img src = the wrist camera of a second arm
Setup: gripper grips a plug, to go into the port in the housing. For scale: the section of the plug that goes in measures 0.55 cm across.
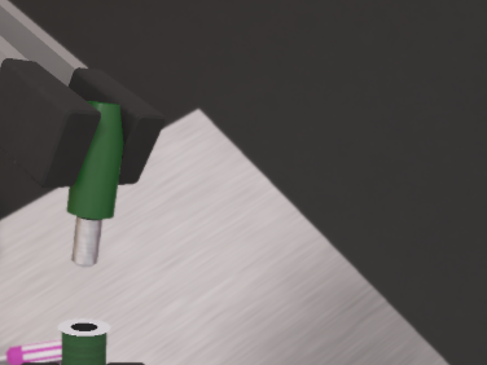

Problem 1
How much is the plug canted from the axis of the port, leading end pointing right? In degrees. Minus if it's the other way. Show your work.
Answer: Leading end at [84, 264]
30 mm back along its center line: [101, 117]
If it were straight, that would be at [86, 115]
The difference has a component of 15.0 px right
At about 5.12 px/mm, that's 15.0 / 5.12 = 2.9 mm
Its rear end leans asin(2.9 / 30) = 6° that way, so its leading end points left
So: -6
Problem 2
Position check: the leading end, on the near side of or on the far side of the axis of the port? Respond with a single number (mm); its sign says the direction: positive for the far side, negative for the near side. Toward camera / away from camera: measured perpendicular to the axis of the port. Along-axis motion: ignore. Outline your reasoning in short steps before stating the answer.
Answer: Leading end at [84, 264], port at [84, 327]
Gap along the axis ≈ 13.7 mm
Pushed straight in, it lands at [82, 326]
Its miss has a component of 1.0 px to the far side
Scale that way ≈ 1.49 px/mm
Offset = 1.0 / 1.49 = 0.7 mm
So: 0.7
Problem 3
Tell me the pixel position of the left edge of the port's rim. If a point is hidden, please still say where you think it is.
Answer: [70, 326]
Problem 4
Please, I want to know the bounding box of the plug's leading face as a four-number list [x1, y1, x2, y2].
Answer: [75, 262, 93, 267]
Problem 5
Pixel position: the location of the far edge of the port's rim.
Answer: [84, 322]
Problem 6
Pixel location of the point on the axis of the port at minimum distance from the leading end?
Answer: [85, 265]
